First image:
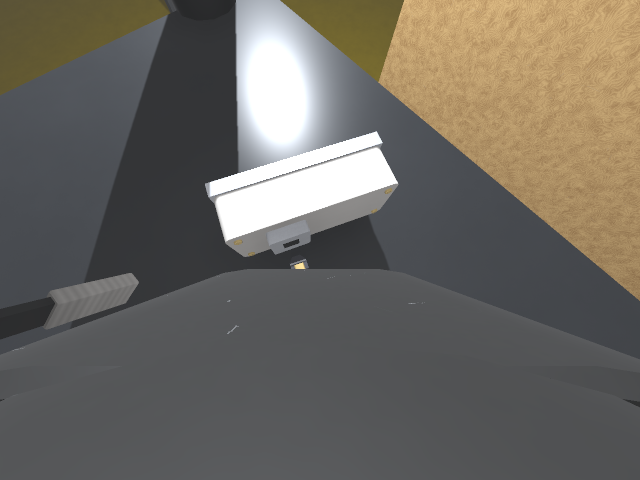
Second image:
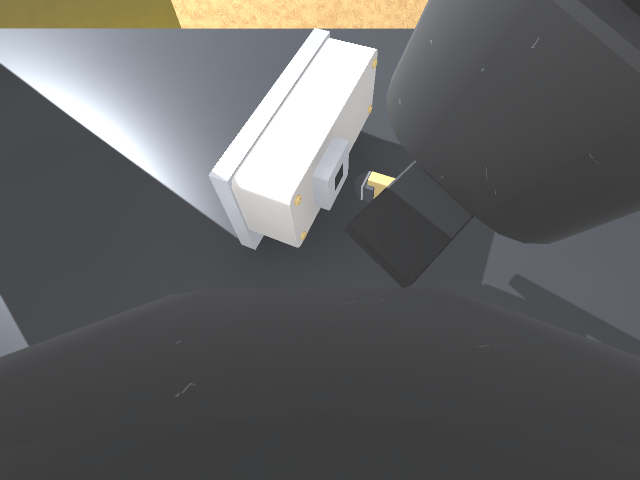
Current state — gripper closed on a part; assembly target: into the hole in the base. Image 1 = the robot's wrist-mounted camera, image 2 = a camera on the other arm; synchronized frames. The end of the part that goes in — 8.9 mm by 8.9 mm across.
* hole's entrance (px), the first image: (291, 243)
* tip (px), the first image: (296, 256)
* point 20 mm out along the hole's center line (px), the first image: (303, 277)
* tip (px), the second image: (356, 182)
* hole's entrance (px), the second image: (338, 177)
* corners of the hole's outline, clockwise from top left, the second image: (343, 162), (342, 175), (334, 191), (334, 178)
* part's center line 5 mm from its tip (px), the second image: (367, 186)
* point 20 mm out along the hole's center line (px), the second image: (383, 191)
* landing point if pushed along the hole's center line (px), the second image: (338, 177)
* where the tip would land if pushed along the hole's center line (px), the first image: (291, 243)
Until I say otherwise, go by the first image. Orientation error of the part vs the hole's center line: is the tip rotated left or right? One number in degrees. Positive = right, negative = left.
2
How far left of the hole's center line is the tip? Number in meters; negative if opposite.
0.0000
